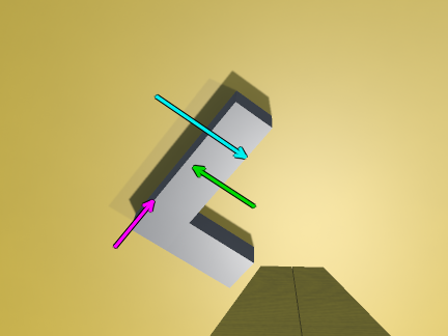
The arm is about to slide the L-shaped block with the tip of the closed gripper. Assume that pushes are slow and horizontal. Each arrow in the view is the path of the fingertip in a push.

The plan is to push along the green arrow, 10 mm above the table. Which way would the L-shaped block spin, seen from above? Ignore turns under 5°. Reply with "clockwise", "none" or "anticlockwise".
anticlockwise
